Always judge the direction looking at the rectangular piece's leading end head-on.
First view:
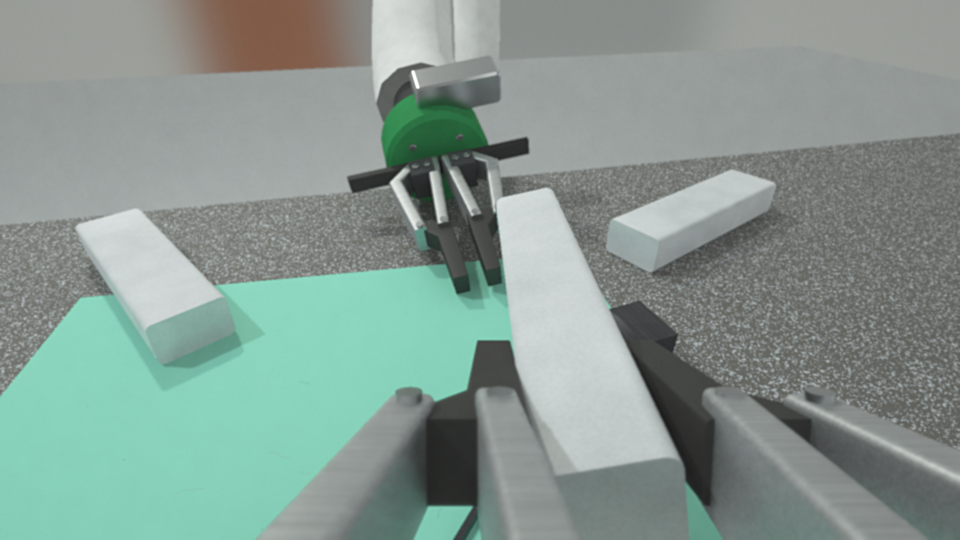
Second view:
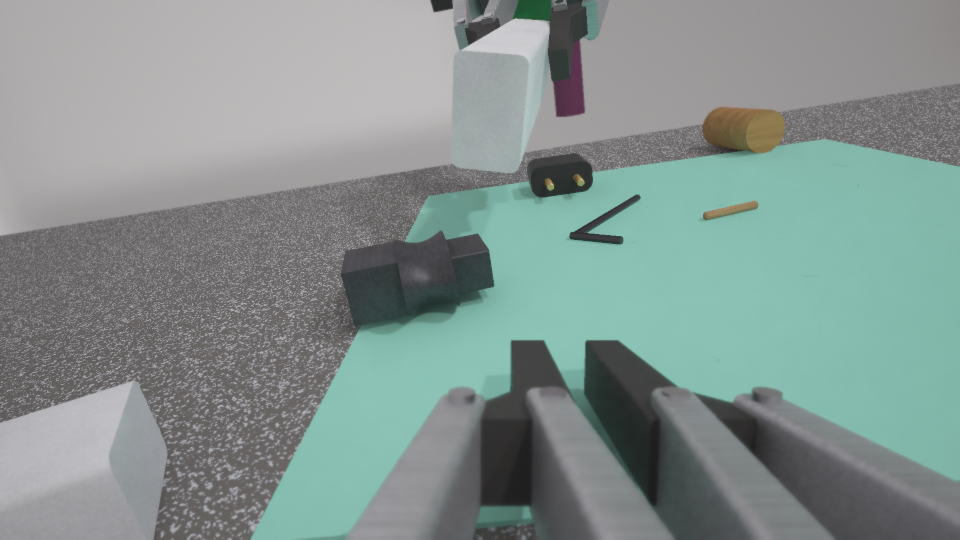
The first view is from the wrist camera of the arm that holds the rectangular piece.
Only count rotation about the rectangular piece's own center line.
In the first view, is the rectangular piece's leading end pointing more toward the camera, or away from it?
away
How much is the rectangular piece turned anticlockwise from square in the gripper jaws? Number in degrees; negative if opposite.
-13
